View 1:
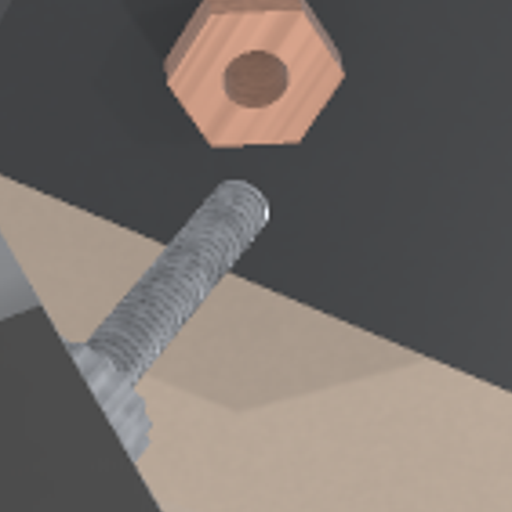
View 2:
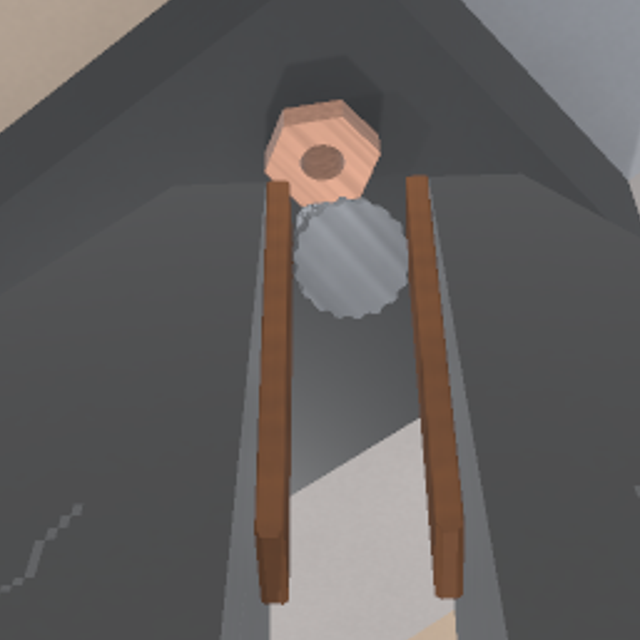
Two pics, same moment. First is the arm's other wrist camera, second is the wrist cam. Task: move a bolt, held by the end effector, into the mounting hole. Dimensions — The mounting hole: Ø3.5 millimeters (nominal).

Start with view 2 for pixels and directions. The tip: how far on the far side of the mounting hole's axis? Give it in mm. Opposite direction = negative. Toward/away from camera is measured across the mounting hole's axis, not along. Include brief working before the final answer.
View 2: tip at (315, 223), mounting hole at (322, 162)
View 1: tip at (243, 203), mounting hole at (255, 79)
Let g be the gap along the axis, d the offset away from view 2's camera, and s the offset to the right in view 2
s ≈ -0.7 mm
In view 2 it looks 4.3 mm out along the axis: 0.59 g + 0.81 d = 4.3
In view 1 it looks -1.7 mm across the axis (right is positive): 0.98 d - 0.21 s = -1.7
Solving: g = 9.9 mm, d = -1.9 mm
=> -1.9
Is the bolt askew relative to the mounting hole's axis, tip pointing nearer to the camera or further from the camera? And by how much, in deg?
Further, 31°
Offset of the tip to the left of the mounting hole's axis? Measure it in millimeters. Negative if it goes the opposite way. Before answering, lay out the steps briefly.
Tip at (315, 223), mounting hole at (322, 162)
Gap along the axis ≈ 9.8 mm
Pushed straight in, it lands at (313, 143)
Its miss has a component of 8.7 px to the left
Scale that way ≈ 12.87 px/mm
Offset = 8.7 / 12.87 = 0.7 mm
=> 0.7
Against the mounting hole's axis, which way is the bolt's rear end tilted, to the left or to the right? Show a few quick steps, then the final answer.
Tip at (315, 223)
10 mm back along its center line: (334, 241)
If it were straight, that would be at (319, 317)
The difference has a component of 18.4 px to the right
At about 15.19 px/mm, that's 18.4 / 15.19 = 1.2 mm
Its rear end leans asin(1.2 / 10) = 7° that way, so its tip points to the left
=> Right
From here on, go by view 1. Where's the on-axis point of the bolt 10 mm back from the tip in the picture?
(143, 323)
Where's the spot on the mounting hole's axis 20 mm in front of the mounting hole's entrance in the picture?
(296, 303)
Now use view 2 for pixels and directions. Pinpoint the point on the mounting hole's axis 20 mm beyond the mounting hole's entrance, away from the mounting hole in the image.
(330, 339)
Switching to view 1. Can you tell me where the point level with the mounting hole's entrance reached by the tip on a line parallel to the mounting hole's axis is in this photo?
(227, 102)
